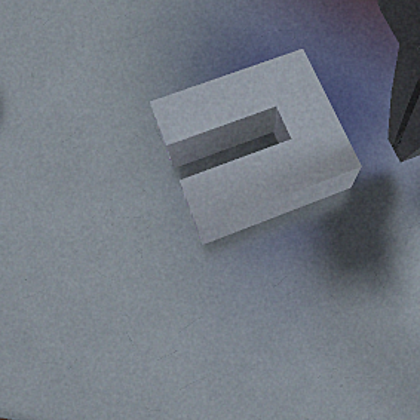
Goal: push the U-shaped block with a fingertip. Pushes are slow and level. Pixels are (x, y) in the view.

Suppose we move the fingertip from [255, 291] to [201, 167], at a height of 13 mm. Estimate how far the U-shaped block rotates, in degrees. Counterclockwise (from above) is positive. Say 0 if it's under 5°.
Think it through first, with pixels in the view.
In the view, it goes mostly up.
The center of mass is at [258, 143].
The push's line passes left of the center of mass.
Pushing up, left of the center of mass, turns it clockwise.
Answer: -34
